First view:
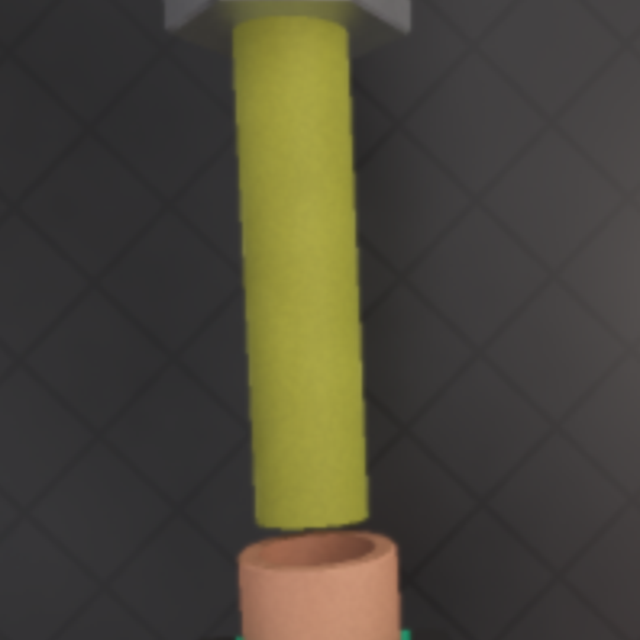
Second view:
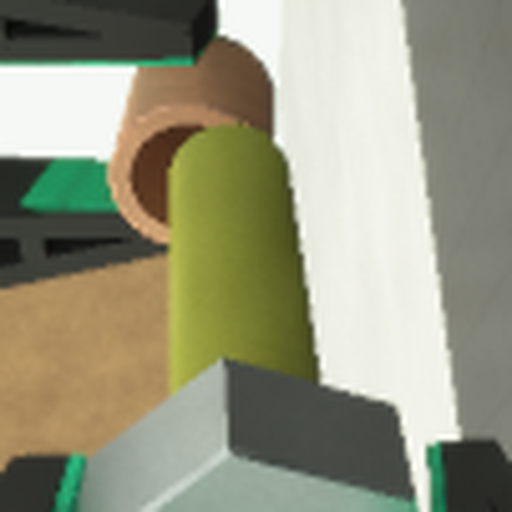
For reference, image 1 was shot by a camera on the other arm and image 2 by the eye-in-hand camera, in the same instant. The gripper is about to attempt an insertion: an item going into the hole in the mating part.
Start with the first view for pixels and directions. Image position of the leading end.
(312, 519)

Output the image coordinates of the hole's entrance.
(317, 549)

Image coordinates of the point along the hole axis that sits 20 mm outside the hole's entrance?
(309, 392)

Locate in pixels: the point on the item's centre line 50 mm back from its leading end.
(294, 132)

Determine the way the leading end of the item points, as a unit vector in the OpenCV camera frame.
[0.04, 1.00, 0.06]

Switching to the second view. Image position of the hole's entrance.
(190, 178)

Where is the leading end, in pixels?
(230, 178)

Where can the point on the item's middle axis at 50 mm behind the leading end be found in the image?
(248, 419)

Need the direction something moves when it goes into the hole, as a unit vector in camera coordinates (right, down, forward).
[-0.05, -0.42, 0.91]

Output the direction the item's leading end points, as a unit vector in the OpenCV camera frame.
[-0.13, -0.41, 0.90]

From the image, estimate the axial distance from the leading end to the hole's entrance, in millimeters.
2.8 mm

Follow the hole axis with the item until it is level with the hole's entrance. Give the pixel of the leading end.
(231, 168)

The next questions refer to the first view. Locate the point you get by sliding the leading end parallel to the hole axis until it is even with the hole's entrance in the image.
(313, 539)

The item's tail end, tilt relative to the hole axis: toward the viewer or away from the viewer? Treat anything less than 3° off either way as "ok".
Away

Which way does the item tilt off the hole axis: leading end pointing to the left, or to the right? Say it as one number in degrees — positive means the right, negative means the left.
-1

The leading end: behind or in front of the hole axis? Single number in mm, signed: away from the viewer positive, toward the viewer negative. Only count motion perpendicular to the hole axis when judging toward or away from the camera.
+5.1

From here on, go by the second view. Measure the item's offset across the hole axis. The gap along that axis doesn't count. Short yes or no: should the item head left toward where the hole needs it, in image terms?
Yes

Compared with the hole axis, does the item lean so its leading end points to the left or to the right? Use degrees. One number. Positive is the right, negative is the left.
-5

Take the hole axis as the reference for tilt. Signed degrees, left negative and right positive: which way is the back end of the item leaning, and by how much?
+5°

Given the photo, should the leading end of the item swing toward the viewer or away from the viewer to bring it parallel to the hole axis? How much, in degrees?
Toward, 1°
